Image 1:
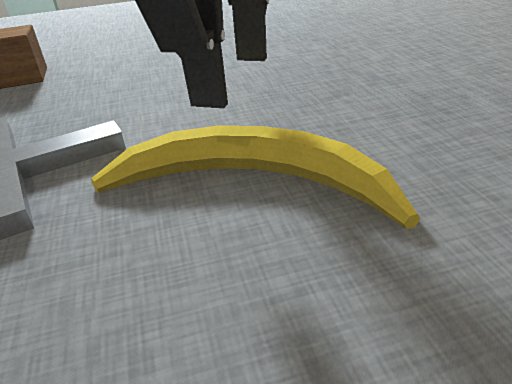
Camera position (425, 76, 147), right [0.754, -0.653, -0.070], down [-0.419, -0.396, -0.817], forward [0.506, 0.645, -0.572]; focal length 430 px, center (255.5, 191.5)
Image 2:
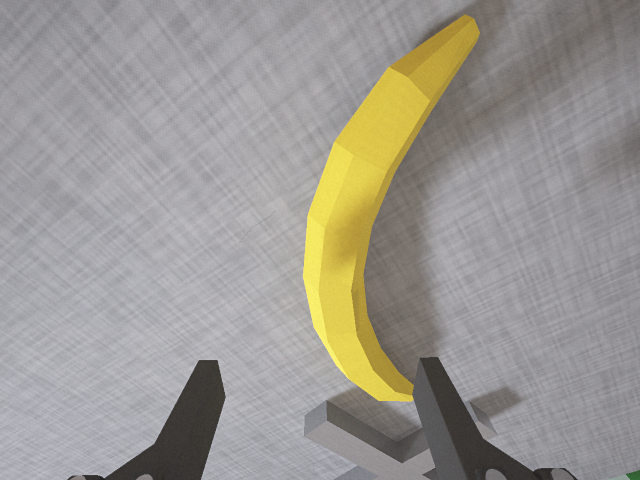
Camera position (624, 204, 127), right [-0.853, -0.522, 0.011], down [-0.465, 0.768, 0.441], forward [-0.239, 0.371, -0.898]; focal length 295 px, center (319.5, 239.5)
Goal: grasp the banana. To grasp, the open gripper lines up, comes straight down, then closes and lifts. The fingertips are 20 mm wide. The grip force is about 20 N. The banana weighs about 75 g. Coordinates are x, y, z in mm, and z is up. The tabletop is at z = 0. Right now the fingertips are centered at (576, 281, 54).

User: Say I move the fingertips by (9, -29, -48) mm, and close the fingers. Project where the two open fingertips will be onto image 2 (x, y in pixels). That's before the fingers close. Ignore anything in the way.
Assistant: (260, 243) and (410, 242)

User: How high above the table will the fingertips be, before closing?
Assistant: 6 mm

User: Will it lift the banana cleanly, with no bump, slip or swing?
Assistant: Yes
